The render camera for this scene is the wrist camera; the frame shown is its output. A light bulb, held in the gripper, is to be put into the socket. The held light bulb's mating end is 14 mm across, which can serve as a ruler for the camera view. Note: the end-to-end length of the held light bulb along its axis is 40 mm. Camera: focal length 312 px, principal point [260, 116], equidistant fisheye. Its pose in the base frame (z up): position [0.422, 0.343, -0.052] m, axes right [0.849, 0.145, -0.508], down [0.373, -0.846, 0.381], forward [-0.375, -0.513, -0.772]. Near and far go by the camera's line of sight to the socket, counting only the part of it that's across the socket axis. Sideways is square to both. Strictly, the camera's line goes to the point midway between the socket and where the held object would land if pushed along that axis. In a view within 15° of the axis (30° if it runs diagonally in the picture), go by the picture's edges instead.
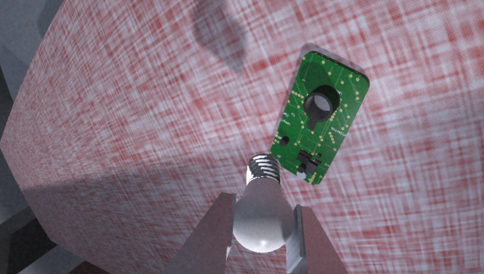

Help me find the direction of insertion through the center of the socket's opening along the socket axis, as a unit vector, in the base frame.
[0.00, 0.00, -1.00]
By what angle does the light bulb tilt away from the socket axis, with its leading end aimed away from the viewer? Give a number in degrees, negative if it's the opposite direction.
9
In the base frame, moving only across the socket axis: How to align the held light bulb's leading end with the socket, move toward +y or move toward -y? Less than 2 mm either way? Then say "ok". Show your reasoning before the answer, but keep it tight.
Move toward the bottom of the picture ≈ -1.2 mm, along [0.90, -0.44, 0.00]
Move away from the viewer ≈ 0.5 mm, along [-0.44, -0.90, 0.00]
y: -1.2 × -0.44 + 0.5 × -0.9 = 0.1 mm
So: ok
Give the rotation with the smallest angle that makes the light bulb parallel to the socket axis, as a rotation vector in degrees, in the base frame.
[-6, -30, 0]
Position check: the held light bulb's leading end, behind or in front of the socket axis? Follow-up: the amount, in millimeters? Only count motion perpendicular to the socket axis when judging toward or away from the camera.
in front, 0.5 mm
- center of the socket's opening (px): [317, 107]
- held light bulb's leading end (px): [264, 164]
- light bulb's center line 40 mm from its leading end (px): [261, 247]
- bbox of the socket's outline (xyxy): [305, 95, 329, 119]
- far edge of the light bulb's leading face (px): [256, 173]
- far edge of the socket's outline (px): [310, 115]
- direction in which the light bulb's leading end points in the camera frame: [0.03, -0.60, 0.80]
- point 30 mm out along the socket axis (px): [296, 128]
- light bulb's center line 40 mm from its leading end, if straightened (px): [204, 222]
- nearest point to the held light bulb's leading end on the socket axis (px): [261, 162]
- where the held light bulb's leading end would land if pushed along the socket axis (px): [319, 108]
